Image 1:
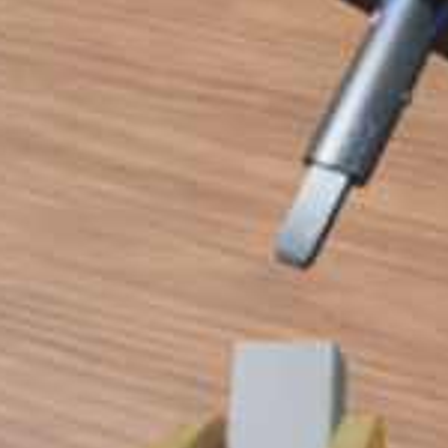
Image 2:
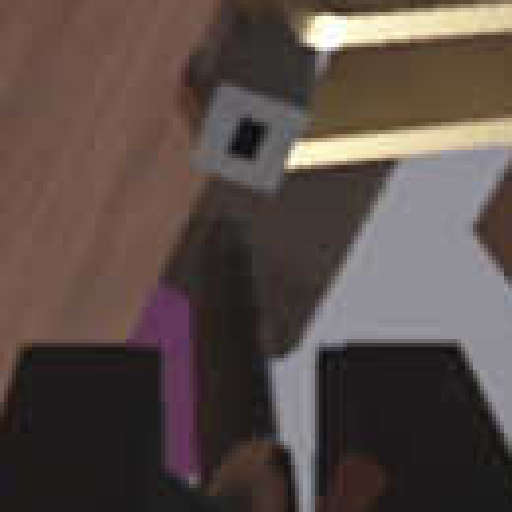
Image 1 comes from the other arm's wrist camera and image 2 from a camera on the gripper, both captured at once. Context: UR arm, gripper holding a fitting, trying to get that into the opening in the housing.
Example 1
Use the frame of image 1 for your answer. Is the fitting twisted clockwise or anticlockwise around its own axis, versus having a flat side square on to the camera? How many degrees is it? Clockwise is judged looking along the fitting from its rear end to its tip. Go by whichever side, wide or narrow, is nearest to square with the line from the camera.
Hard to tell from this view: somewhere between 38.0° clockwise and 3.0° clockwise. A closer look or another angle would help.
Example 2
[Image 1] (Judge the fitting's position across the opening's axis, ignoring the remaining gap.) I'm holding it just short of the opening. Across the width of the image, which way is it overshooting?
To the left.
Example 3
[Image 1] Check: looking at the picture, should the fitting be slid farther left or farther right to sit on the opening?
Farther right
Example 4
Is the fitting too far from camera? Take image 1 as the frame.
Yes
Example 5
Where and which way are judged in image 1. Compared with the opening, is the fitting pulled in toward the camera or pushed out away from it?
Pushed out
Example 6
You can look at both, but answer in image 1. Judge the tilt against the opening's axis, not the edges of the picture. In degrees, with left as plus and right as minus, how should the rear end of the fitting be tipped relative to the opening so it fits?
+21.1°
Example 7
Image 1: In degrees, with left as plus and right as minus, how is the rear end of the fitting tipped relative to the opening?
-21.1°
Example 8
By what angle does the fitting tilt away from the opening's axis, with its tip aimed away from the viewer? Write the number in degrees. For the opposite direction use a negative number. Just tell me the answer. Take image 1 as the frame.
9.4
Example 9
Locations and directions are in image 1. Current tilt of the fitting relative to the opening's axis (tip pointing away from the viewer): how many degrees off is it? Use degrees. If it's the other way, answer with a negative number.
9.4
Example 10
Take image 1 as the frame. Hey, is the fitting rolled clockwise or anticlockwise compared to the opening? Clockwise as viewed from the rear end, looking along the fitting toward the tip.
clockwise
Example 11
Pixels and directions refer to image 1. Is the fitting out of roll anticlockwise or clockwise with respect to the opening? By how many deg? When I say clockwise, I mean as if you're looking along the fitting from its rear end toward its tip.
7.6° clockwise
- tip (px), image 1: (289, 263)
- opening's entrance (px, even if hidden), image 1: (294, 356)
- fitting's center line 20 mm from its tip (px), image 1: (355, 130)
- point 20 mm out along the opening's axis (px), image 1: (303, 209)
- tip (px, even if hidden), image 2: (219, 232)
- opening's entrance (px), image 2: (247, 139)
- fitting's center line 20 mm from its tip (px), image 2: (226, 326)
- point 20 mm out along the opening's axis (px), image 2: (216, 279)
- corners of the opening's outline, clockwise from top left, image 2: (241, 115), (269, 125), (252, 162), (225, 152)
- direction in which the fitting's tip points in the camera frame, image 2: [0.00, -0.32, 0.95]
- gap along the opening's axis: 12.6 mm
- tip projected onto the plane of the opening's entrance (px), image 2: (239, 147)
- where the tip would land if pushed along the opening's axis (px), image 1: (283, 357)
